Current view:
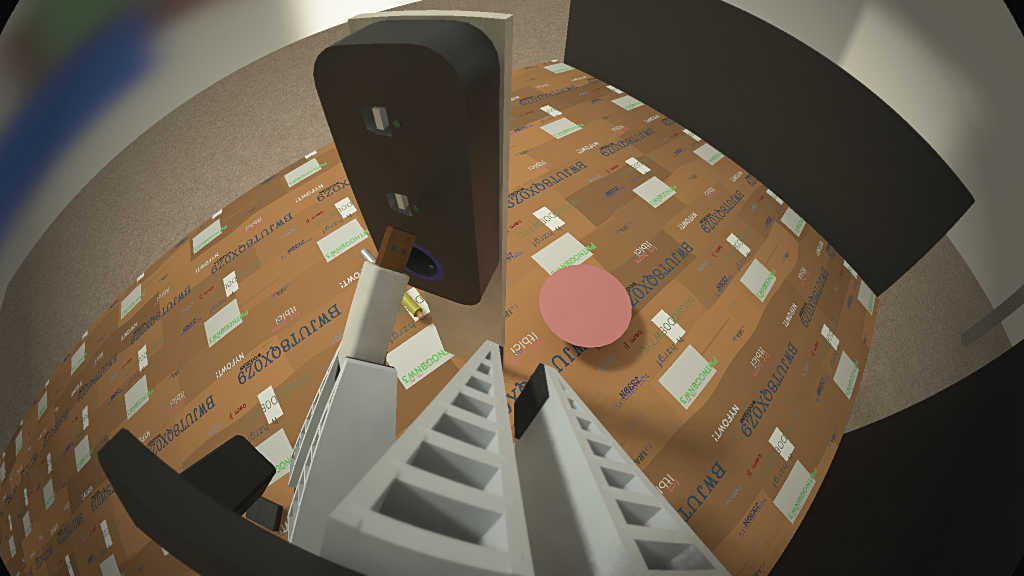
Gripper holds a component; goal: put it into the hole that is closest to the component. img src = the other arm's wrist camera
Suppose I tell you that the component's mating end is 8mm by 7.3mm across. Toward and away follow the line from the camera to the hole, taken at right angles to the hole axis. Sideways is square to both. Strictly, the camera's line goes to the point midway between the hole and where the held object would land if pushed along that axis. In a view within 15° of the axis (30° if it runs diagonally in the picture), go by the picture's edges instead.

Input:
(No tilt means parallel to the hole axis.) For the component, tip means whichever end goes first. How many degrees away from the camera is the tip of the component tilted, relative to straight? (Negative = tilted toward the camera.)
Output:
-27.4°
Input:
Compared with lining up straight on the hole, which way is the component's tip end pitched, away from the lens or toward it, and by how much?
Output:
Toward the lens, 27.4°
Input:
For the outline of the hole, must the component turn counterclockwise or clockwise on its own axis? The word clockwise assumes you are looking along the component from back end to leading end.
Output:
Clockwise
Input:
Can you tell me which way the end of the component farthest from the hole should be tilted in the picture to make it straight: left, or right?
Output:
Left
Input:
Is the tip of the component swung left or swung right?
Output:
It's swung left.
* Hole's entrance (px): [398, 203]
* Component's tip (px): [400, 229]
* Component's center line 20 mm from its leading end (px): [379, 293]
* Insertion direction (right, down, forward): [0.35, -0.80, 0.49]
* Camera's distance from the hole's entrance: 11.3 cm
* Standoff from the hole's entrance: 0.8 cm
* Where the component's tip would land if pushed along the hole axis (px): [413, 212]
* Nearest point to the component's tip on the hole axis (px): [385, 220]
